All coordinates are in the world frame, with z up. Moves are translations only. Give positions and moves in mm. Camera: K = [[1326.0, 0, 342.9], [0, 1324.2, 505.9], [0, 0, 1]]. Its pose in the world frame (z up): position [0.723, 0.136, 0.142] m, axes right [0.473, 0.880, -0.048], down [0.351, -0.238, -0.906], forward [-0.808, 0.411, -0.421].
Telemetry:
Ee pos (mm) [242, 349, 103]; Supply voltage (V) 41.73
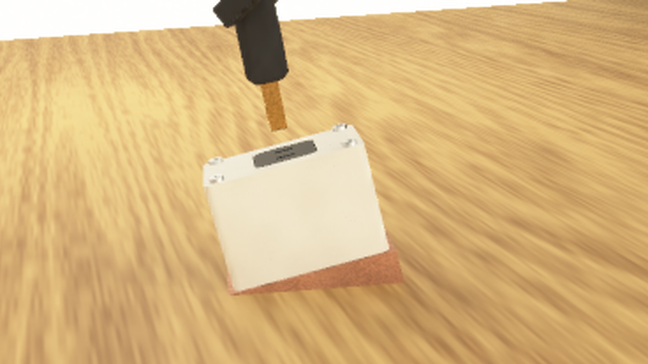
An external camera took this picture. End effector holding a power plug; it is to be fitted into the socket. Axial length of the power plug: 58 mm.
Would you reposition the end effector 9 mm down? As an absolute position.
[242, 349, 94]

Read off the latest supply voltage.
41.73 V
